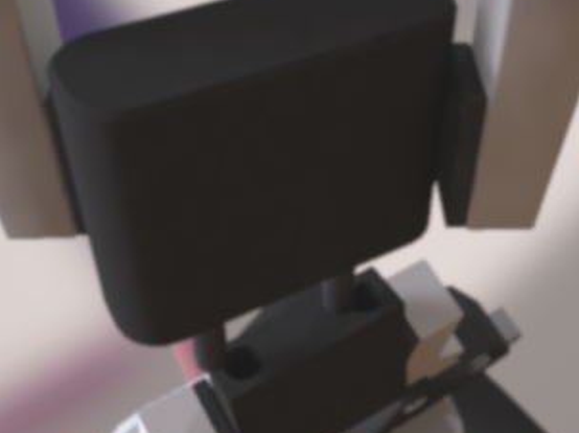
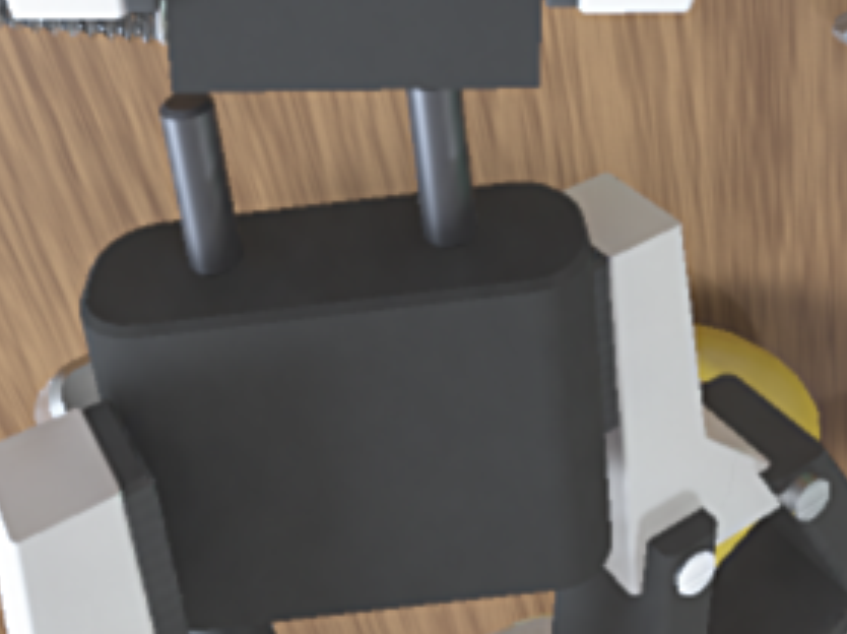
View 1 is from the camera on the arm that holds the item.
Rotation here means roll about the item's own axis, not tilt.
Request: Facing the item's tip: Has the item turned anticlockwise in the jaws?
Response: no
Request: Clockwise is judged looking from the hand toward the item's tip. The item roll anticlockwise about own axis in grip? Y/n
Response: yes
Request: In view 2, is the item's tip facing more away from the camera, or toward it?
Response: toward
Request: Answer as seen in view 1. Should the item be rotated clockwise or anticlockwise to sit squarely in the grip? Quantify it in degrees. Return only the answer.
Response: clockwise, 28 deg
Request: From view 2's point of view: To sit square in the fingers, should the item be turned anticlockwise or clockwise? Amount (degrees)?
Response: anticlockwise, 28 deg
